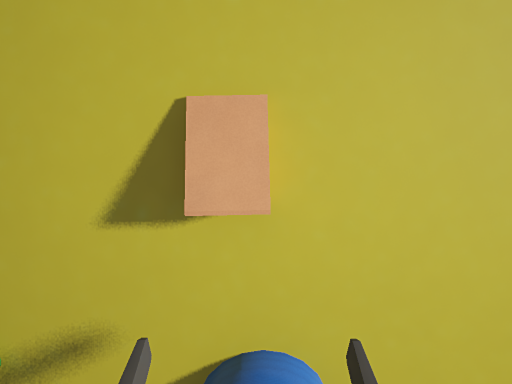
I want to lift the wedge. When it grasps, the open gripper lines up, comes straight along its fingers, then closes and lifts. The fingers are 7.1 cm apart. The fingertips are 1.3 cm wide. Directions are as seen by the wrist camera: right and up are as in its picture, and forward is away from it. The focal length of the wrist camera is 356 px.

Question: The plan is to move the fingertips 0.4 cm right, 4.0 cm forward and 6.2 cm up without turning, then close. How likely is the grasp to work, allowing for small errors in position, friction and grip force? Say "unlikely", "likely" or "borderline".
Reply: likely
